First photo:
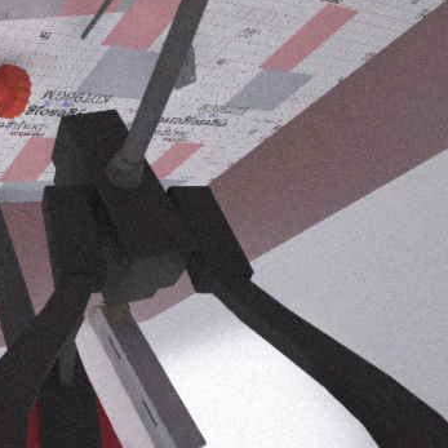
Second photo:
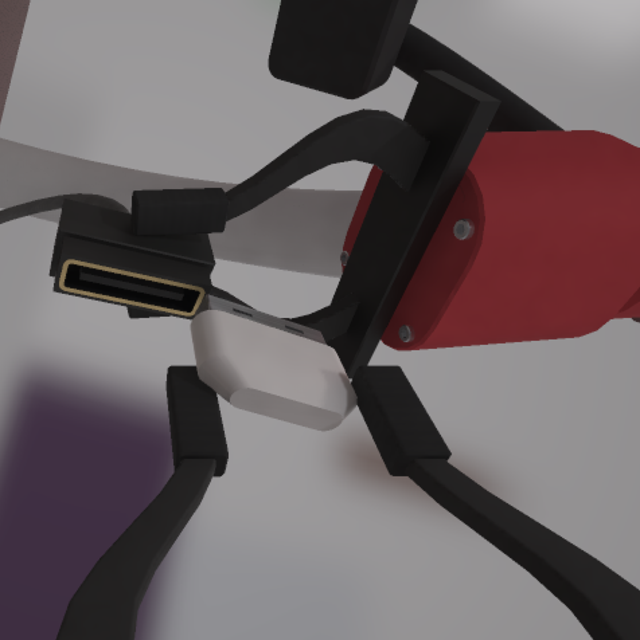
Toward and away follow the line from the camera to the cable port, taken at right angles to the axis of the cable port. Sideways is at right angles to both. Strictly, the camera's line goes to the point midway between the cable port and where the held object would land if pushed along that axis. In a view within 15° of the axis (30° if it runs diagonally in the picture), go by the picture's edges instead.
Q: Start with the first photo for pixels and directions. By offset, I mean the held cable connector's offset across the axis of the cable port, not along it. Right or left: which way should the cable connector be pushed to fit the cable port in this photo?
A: It should be pushed to the left.
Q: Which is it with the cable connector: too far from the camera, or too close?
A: Too close to the camera, 21 mm.
